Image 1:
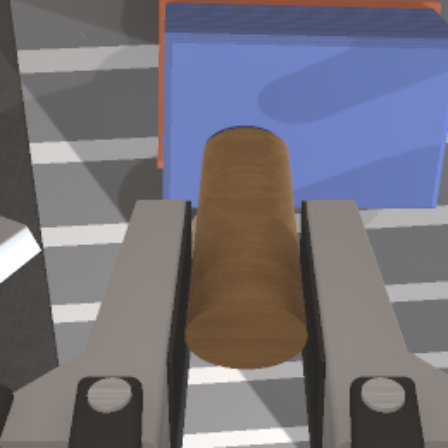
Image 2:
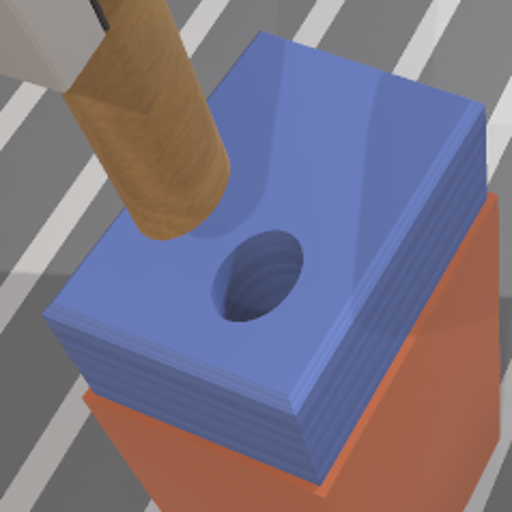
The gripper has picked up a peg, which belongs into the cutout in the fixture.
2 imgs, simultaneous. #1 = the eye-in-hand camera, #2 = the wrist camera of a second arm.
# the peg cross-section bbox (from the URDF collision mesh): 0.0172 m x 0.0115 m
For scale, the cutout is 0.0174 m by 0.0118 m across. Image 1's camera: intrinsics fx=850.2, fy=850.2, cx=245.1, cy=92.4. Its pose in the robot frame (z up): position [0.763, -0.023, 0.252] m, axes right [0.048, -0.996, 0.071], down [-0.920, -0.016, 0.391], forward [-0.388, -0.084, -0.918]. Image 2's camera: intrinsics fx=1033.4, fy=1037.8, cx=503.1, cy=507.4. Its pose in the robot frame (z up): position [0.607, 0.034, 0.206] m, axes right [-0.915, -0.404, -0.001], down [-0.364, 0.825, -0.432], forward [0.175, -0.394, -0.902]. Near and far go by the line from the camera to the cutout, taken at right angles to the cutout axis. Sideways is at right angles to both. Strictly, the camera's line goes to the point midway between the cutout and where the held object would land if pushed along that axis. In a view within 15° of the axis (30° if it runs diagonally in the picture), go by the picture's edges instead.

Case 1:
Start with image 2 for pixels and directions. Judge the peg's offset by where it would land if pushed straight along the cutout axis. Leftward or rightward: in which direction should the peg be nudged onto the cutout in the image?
Rightward

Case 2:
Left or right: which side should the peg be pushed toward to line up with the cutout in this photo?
right

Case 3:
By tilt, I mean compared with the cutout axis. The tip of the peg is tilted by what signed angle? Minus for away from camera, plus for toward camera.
-2.9°

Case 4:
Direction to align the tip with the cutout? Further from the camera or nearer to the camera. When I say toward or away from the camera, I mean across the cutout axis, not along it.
Nearer

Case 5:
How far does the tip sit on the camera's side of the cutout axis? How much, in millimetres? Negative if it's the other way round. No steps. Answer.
-4

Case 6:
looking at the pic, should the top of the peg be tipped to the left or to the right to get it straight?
right

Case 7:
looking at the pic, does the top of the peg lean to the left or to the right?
left

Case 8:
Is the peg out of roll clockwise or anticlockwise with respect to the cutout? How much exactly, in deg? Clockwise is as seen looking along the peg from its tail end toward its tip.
Anticlockwise, 2.7°

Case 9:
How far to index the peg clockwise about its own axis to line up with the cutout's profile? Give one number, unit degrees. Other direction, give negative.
2.7
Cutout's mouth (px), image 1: (244, 149)
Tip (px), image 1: (245, 153)
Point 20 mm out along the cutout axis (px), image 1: (251, 195)
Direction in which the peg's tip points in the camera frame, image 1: [0.00, -0.39, 0.92]
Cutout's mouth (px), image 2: (257, 275)
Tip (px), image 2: (181, 188)
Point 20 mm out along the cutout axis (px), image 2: (224, 175)
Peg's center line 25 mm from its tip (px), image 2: (110, 38)
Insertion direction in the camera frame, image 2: [0.00, 0.43, 0.90]
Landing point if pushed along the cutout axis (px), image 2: (212, 264)
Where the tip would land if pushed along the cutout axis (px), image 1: (240, 120)
